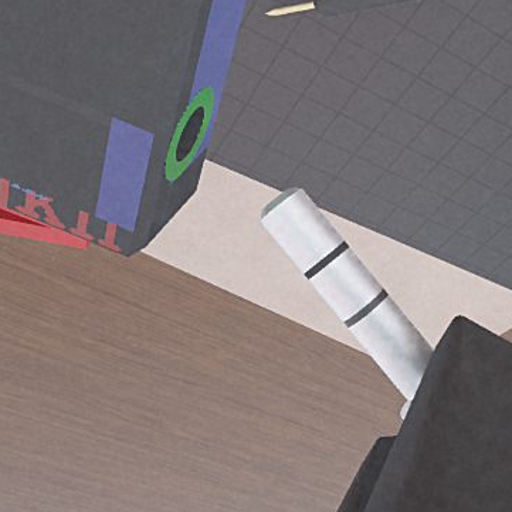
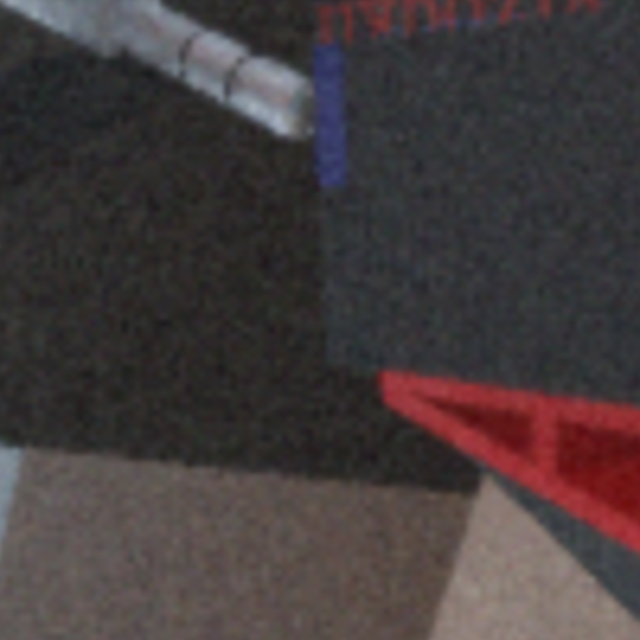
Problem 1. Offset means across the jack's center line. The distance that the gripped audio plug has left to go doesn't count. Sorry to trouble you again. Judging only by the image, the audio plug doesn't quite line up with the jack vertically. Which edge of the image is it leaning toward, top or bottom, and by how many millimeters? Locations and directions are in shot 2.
Top, 4.3 mm

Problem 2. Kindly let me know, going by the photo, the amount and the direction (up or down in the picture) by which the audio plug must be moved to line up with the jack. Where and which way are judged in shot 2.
Down, 4.3 mm

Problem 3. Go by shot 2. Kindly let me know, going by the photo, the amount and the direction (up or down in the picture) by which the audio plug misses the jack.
Up, 4.3 mm

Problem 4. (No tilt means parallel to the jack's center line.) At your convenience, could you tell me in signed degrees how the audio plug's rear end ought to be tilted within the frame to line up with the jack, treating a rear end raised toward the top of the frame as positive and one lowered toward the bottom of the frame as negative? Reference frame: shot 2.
-24.1°

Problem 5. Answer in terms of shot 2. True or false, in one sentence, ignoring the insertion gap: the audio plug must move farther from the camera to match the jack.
False, it must not move farther from the camera.

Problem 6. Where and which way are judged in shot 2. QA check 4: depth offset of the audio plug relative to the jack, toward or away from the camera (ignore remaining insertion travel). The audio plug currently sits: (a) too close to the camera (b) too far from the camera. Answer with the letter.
b

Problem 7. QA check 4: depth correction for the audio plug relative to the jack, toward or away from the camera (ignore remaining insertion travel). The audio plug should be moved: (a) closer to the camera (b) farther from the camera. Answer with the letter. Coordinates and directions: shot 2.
a

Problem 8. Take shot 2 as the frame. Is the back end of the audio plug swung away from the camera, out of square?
No

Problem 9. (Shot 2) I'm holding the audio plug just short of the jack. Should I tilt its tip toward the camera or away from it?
Toward the camera.

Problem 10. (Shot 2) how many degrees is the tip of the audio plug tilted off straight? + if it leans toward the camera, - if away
-14.9°
